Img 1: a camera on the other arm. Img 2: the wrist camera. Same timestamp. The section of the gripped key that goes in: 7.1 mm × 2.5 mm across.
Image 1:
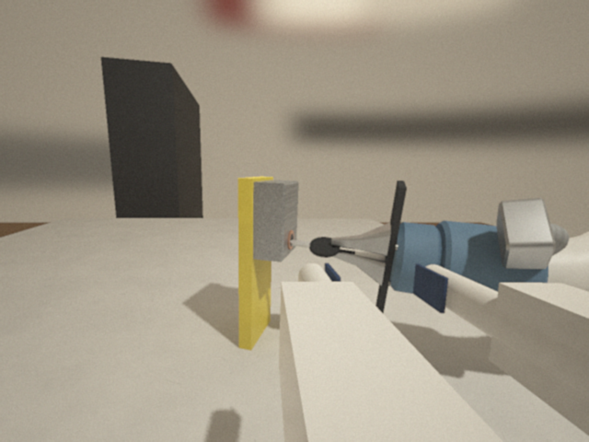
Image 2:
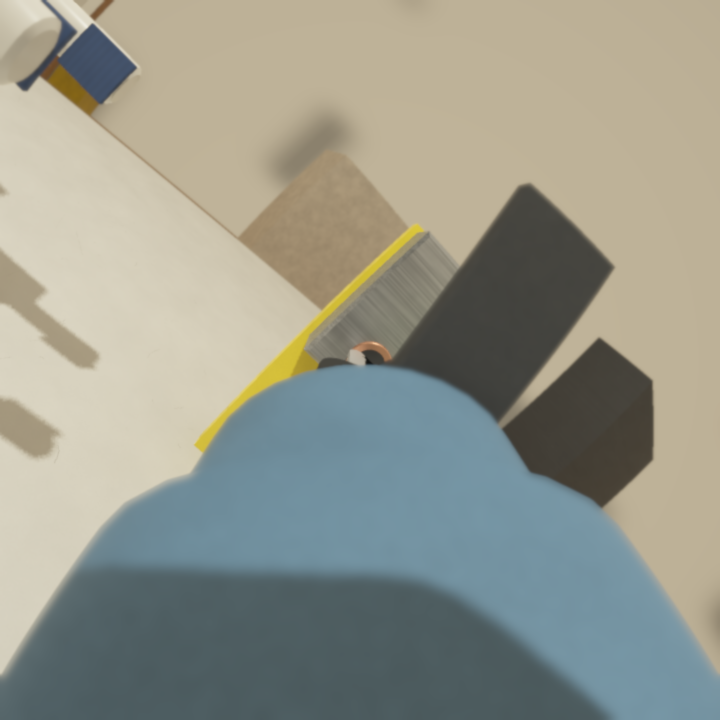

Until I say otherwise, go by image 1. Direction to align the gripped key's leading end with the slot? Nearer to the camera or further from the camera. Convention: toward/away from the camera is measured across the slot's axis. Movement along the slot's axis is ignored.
Further
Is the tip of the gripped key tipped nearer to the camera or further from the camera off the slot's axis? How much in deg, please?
0°
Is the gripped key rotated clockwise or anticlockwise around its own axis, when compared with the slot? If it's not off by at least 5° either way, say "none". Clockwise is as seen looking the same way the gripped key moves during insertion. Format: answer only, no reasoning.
Anticlockwise
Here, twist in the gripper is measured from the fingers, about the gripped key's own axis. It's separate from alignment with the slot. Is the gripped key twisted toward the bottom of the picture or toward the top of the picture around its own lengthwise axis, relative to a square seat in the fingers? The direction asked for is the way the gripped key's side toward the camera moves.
Down
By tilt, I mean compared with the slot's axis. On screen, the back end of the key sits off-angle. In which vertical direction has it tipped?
Down
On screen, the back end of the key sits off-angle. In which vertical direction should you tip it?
Up
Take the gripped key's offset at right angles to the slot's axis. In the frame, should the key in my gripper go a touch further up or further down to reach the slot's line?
up
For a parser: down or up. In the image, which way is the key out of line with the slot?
down
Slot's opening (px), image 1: [291, 240]
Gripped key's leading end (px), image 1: [290, 241]
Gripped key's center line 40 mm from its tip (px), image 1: [332, 247]
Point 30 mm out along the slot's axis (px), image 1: [322, 243]
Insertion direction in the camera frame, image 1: [-0.97, -0.08, 0.24]
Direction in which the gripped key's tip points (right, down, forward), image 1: [-0.96, -0.12, 0.23]
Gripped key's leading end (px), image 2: [357, 353]
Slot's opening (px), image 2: [369, 364]
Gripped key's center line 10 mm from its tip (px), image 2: [356, 361]
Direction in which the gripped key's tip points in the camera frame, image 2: [0.00, -0.32, 0.95]
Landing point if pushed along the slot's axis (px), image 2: [357, 353]
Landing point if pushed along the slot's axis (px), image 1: [289, 241]
